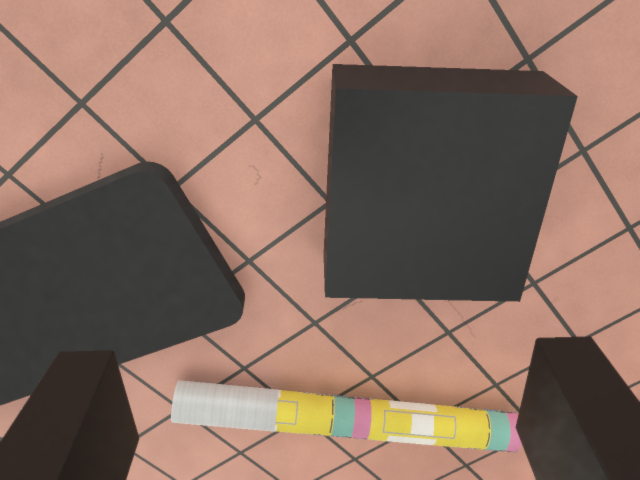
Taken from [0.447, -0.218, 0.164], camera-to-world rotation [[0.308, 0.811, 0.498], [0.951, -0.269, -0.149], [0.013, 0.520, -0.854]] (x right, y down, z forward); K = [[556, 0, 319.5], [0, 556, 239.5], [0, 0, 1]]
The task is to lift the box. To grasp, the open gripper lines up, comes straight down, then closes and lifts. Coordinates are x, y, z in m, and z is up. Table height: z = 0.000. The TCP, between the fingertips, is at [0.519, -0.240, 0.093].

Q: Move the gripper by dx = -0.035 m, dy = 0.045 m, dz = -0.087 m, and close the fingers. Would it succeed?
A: No

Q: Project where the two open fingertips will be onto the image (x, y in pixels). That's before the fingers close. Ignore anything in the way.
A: [307, 27] and [570, 19]

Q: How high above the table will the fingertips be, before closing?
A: 0.006 m

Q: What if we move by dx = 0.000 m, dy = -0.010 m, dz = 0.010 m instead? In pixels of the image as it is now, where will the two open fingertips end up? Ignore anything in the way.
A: [58, 456] and [485, 444]
